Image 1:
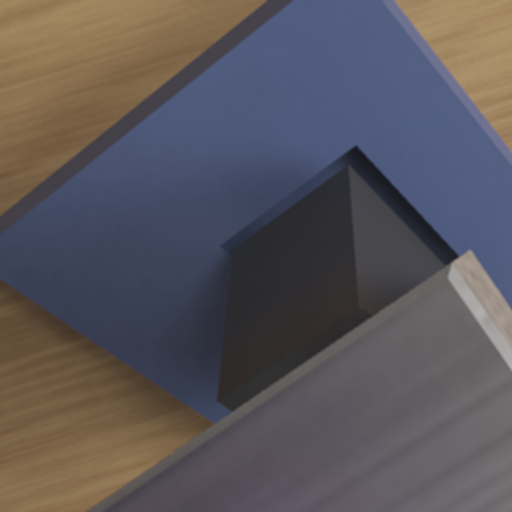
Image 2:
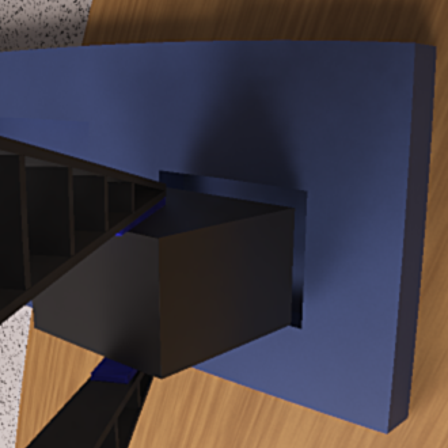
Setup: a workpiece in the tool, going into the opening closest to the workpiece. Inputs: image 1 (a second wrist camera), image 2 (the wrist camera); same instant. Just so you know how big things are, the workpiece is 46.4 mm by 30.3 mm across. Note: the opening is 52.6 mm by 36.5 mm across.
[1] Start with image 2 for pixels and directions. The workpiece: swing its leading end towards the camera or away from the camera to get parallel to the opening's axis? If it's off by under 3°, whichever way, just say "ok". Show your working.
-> Leading end at (222, 252)
30 mm back along its center line: (140, 274)
If it were straight, that would be at (140, 274)
The difference has a component of 0.1 px towards the camera
At about 2.71 px/mm, that's 0.1 / 2.71 = 0.0 mm
Its tail end leans asin(0.0 / 30) = 0° that way
Answer: ok
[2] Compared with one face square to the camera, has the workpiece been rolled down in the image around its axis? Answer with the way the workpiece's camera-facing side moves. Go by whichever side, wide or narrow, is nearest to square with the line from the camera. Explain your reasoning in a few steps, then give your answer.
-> Across its leading end, its midline runs from (222, 305) to (223, 196)
Square to the camera, that would run from (237, 306) to (208, 197)
So it's rolled about 21° down in the image
Answer: Yes
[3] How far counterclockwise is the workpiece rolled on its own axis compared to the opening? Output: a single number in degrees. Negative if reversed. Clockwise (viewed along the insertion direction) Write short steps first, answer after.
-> Across its leading end, its midline runs from (222, 305) to (223, 196)
Matched to the opening, that would run from (222, 305) to (223, 196)
So it's rolled about 0°
Answer: 0
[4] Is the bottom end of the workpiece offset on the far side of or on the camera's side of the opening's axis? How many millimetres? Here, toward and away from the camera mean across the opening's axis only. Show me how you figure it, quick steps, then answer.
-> Image 2: leading end at (222, 252), opening at (226, 245)
Image 1: leading end at (367, 280), opening at (372, 278)
Let g be the gap along the axis, d the offset away from image 2's camera, and s the offset downward in image 2
s ≈ 1.6 mm
In image 2 it looks 1.3 mm out along the axis: 0.68 g + 0.74 d = 1.3
In image 1 it looks -1.1 mm across the axis (right is positive): 0.83 d + 0.55 s = -1.1
Solving: g = 4.5 mm, d = -2.4 mm
Answer: Camera's side, 2.4 mm
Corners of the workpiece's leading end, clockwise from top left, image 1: (232, 248), (348, 164), (485, 308), (382, 376)
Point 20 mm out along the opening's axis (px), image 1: (377, 333)
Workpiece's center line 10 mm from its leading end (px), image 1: (369, 308)
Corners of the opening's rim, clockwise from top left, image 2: (159, 170), (307, 190), (302, 329), (160, 289)
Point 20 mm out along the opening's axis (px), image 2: (174, 258)
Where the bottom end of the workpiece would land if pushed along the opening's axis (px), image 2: (233, 249)
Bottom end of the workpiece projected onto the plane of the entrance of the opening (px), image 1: (365, 268)
